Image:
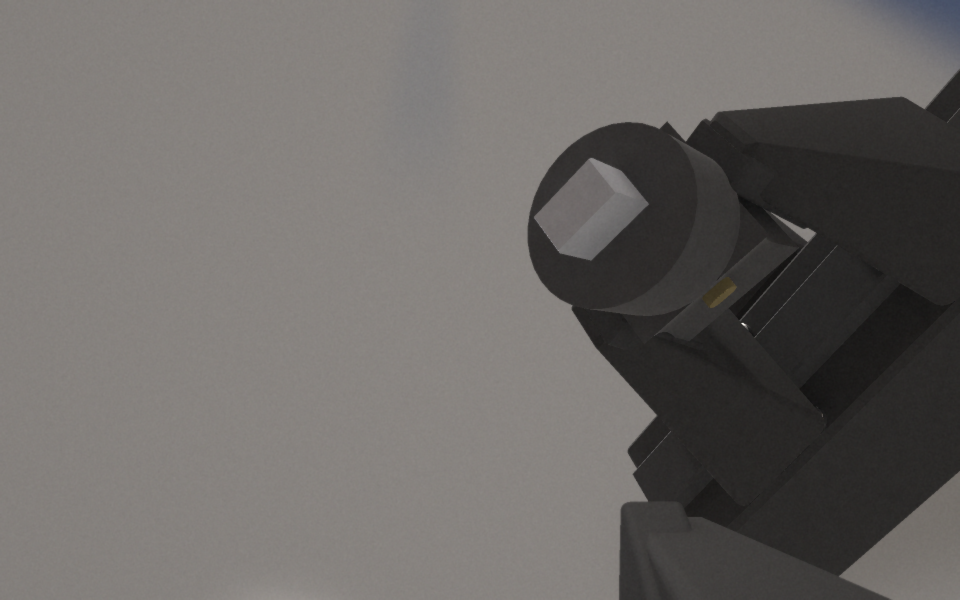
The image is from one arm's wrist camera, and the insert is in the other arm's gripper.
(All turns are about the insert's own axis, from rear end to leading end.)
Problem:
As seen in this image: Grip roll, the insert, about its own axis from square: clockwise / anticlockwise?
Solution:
Clockwise
